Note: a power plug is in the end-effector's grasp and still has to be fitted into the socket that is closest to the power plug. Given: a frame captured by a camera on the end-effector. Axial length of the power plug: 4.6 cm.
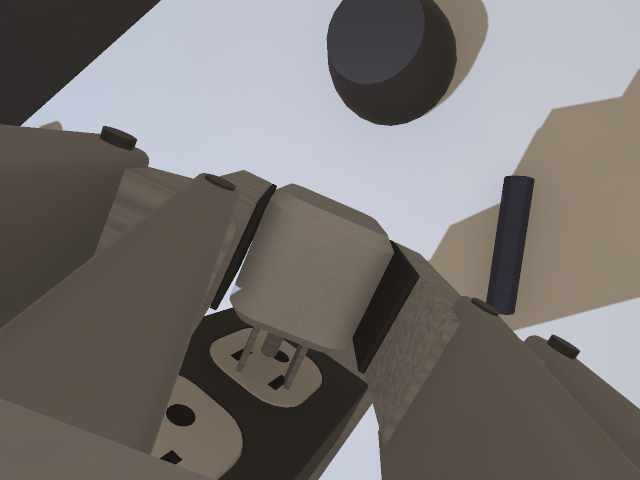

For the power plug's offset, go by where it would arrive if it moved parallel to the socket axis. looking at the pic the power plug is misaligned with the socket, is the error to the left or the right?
to the left
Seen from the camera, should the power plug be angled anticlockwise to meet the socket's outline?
No
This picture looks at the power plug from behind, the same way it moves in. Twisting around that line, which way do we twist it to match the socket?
Clockwise.
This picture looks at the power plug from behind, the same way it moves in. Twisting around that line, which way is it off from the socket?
Counterclockwise.
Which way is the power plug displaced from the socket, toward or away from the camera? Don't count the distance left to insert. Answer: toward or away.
toward
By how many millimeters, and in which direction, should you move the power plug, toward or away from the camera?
2.4 mm away from the camera
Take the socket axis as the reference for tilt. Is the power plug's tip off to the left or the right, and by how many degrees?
The right, 2°
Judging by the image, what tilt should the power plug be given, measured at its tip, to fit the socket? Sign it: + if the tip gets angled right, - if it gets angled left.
-2°
